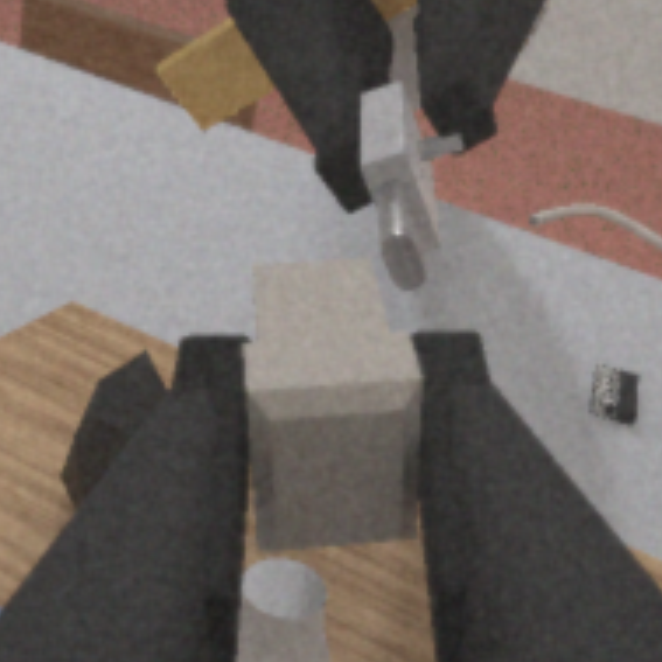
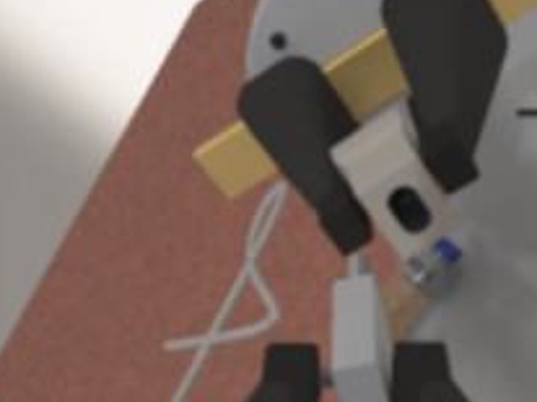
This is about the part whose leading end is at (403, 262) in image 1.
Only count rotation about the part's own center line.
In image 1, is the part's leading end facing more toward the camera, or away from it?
toward

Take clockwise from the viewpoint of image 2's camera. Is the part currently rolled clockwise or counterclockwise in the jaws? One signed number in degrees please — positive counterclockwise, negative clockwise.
+13
